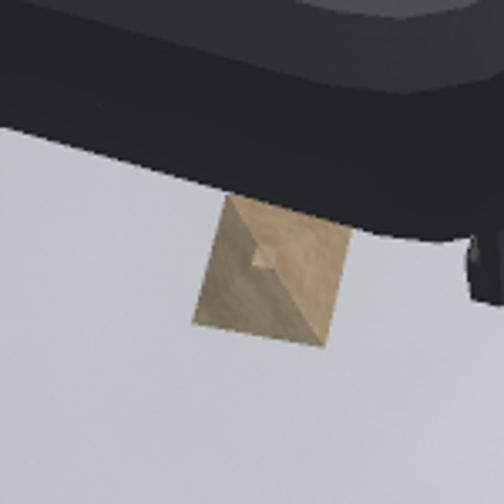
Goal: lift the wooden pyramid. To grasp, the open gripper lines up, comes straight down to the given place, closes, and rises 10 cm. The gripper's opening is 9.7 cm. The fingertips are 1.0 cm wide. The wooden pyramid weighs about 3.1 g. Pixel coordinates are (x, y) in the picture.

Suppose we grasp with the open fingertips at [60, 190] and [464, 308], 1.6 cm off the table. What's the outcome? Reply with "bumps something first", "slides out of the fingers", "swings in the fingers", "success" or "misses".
misses
